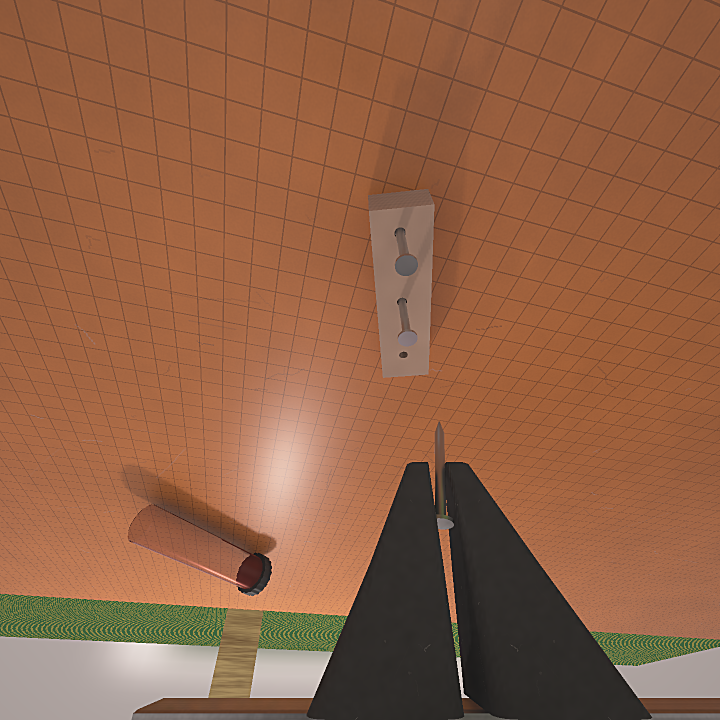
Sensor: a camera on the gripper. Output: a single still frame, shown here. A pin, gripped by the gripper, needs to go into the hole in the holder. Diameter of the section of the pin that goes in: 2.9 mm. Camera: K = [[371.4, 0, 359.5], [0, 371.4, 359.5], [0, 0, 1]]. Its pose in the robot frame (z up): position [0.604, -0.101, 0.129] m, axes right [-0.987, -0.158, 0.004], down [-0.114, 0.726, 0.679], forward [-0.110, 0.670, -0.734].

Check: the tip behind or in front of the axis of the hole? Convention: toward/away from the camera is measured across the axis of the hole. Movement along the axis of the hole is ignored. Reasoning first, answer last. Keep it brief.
Tip at (439, 421), hole at (403, 354)
Gap along the axis ≈ 42.2 mm
Pushed straight in, it lands at (422, 337)
Its miss has a component of 14.1 px toward the viewer
Scale that way ≈ 1.83 px/mm
Offset = 14.1 / 1.83 = 7.7 mm
=> in front
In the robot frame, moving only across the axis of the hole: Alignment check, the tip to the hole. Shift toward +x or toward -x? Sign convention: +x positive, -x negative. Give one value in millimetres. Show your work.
Move to the right ≈ -8.7 mm, along [-0.93, -0.37, 0.00]
Move away from the viewer ≈ 7.7 mm, along [-0.37, 0.93, 0.00]
x: -8.7 × -0.93 + 7.7 × -0.37 = 5.2 mm
=> +5.2
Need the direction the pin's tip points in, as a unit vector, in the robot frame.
[-0.14, -0.04, -0.99]
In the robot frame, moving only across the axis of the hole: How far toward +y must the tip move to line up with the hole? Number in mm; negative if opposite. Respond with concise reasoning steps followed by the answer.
Move to the right ≈ -8.7 mm, along [-0.93, -0.37, 0.00]
Move away from the viewer ≈ 7.7 mm, along [-0.37, 0.93, 0.00]
y: -8.7 × -0.37 + 7.7 × 0.93 = 10.4 mm
=> +10.4
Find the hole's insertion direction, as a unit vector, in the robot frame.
[0.00, 0.00, -1.00]
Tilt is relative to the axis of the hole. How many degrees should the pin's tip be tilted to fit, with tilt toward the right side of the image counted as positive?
-8°
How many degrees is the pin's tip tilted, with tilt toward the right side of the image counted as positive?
8°
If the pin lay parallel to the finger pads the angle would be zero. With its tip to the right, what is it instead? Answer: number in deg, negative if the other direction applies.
+8
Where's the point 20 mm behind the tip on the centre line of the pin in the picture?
(440, 479)
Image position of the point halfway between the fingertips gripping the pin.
(436, 464)
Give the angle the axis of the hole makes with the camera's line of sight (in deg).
42
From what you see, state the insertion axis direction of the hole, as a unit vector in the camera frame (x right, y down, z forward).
[0.00, -0.68, 0.73]
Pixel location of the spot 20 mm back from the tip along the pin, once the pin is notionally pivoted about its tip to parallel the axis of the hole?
(450, 479)
